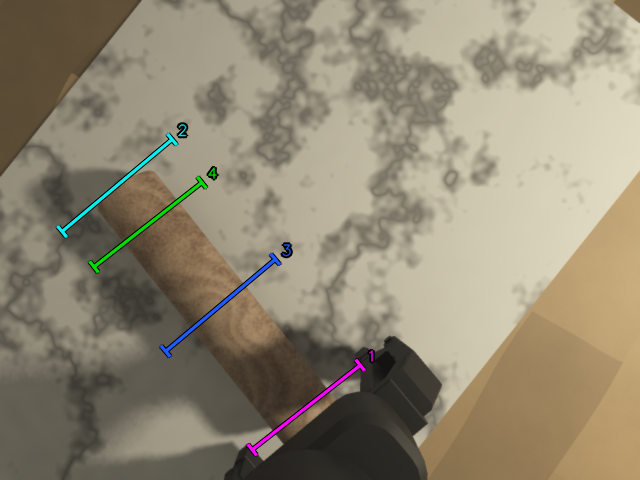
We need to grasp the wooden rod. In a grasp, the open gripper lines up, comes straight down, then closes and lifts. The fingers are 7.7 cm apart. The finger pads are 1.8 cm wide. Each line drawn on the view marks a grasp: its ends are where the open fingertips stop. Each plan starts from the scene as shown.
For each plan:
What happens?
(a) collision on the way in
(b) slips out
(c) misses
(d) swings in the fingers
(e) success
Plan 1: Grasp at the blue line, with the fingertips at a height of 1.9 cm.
e
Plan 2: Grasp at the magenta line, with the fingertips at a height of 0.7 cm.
e
